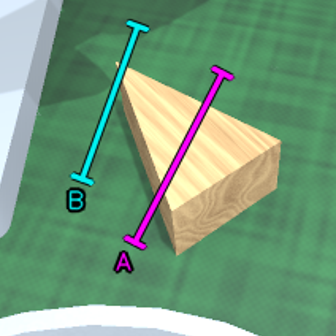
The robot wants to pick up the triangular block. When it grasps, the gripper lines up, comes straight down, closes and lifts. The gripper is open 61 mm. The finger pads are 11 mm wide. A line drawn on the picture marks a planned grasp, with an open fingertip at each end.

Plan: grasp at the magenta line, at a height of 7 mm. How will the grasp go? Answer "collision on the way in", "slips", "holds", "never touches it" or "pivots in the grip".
holds
